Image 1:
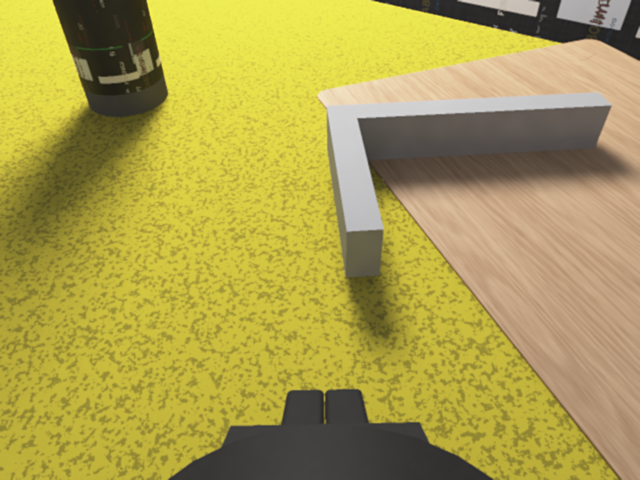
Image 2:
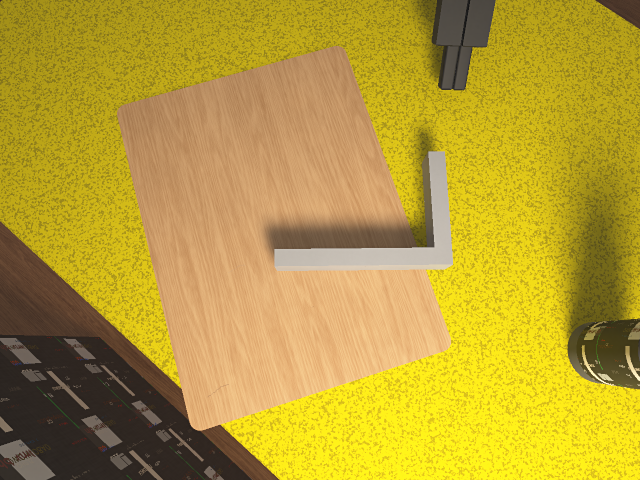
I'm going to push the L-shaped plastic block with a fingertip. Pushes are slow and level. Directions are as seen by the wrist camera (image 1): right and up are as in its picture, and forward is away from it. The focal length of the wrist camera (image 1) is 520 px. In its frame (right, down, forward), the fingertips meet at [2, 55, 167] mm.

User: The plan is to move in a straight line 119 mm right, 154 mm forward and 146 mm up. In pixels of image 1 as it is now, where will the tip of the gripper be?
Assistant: [515, 93]

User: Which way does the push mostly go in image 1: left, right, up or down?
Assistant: up

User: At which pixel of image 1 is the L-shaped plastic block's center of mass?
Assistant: [426, 148]

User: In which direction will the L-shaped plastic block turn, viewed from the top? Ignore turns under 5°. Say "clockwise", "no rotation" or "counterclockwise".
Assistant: counterclockwise

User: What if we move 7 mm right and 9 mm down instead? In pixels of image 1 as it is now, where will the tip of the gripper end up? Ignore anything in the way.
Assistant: [347, 439]

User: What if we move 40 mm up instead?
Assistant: [324, 285]
